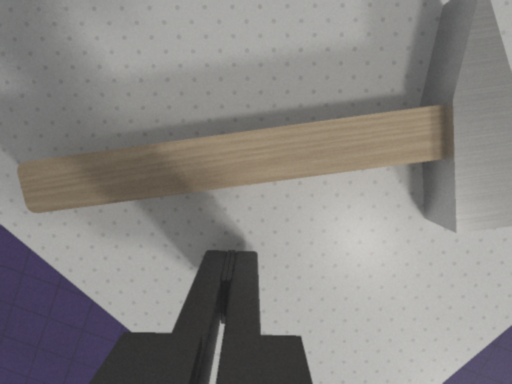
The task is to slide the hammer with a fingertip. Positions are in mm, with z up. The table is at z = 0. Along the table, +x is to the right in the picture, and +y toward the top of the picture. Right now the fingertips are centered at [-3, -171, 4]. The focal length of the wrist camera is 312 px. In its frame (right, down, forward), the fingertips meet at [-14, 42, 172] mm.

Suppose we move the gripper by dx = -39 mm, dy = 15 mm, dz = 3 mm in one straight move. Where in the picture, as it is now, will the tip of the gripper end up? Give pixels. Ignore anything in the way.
[158, 244]

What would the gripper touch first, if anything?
Nothing
